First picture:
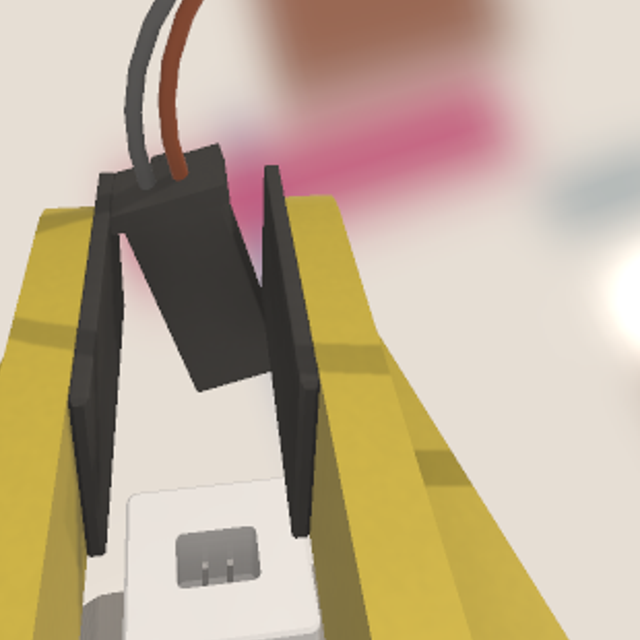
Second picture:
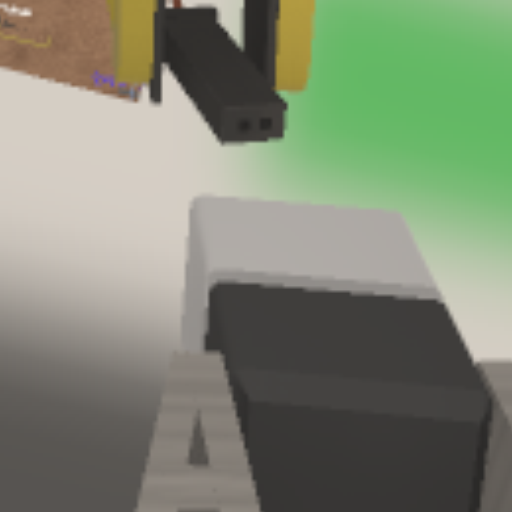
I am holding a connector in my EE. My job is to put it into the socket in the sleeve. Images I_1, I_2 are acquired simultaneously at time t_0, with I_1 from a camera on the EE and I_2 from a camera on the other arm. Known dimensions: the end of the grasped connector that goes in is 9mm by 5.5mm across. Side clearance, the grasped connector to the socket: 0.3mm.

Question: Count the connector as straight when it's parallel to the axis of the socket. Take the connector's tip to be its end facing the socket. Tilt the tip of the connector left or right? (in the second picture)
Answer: Left
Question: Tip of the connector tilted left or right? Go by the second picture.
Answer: Right
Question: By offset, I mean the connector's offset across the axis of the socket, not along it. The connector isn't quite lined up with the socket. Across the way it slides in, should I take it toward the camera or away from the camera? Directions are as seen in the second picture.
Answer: toward
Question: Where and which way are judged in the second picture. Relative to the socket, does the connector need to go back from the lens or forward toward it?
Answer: Forward toward the lens, 2.7 mm.
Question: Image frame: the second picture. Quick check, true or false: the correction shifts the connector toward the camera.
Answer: True
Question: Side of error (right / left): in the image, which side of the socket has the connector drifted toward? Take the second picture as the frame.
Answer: Right
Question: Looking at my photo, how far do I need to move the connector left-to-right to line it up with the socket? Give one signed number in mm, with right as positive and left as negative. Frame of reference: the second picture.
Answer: -1.6 mm
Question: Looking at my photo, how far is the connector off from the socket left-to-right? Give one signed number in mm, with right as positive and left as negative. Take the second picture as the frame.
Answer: +1.6 mm
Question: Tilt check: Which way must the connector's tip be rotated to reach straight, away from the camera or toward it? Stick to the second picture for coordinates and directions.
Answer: The tip must be rotated 6° toward the camera.
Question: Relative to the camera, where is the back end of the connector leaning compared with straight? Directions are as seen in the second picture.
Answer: Toward the camera
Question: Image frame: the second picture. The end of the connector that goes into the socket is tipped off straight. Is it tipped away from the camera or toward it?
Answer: away
